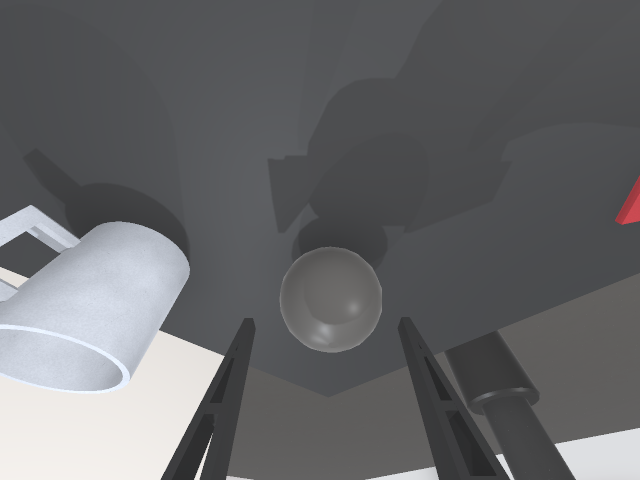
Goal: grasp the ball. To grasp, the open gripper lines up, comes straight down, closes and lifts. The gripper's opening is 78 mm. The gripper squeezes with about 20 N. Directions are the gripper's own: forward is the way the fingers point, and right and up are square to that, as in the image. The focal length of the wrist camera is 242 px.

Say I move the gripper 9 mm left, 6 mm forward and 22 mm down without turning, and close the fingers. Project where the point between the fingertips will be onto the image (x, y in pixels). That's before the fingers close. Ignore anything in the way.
(310, 336)

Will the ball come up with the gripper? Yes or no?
No

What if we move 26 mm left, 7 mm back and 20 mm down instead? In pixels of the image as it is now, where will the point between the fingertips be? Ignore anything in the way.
(280, 355)

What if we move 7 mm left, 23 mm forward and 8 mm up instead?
(314, 281)
